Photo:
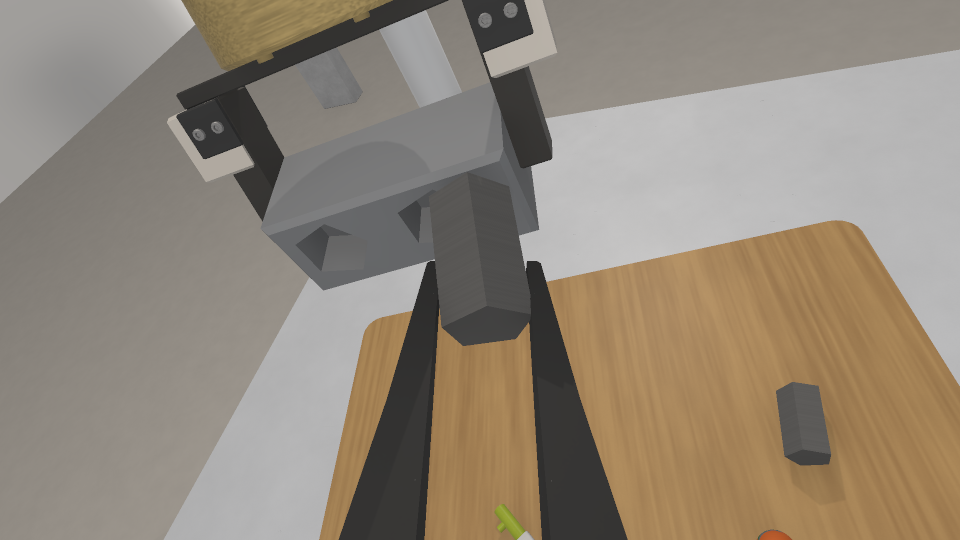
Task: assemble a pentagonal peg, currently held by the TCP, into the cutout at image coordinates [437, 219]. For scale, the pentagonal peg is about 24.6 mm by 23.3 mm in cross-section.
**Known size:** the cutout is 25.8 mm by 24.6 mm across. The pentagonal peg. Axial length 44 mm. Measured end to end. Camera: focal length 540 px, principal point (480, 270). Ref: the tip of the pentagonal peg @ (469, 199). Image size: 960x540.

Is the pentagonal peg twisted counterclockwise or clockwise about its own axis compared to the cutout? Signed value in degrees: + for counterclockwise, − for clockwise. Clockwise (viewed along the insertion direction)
0

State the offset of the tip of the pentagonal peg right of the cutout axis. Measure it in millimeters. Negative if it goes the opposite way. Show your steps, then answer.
Tip at (469, 199), cutout at (437, 219)
Gap along the axis ≈ 6.8 mm
Pushed straight in, it lands at (469, 184)
Its miss has a component of 31.4 px right
Scale that way ≈ 3.05 px/mm
Offset = 31.4 / 3.05 = 10.3 mm
Final answer: 10.3

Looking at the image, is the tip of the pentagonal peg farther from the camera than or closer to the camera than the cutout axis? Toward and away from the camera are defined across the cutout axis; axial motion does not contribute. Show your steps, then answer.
Tip at (469, 199), cutout at (437, 219)
Gap along the axis ≈ 6.8 mm
Pushed straight in, it lands at (469, 184)
Its miss has a component of 35.5 px closer to the camera
Scale that way ≈ 2.25 px/mm
Offset = 35.5 / 2.25 = 15.8 mm
Final answer: closer

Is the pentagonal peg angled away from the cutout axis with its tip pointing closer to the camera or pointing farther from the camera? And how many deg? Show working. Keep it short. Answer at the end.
If it were straight, the pentagonal peg would be seen about 43° from end-on
It's seen about 52° from end-on
Its tail end leans 52 - 43 = 9° farther from the camera, so its tip points closer to the camera
Final answer: 9° closer

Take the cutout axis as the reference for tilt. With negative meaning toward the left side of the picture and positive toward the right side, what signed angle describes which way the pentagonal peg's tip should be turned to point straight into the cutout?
+6°

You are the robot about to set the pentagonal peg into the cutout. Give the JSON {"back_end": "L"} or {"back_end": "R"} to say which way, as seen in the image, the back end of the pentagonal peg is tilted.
{"back_end": "R"}

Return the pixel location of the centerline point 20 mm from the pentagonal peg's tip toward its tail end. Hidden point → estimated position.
(477, 253)

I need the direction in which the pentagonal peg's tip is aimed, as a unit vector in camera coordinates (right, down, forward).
[-0.12, -0.85, 0.51]
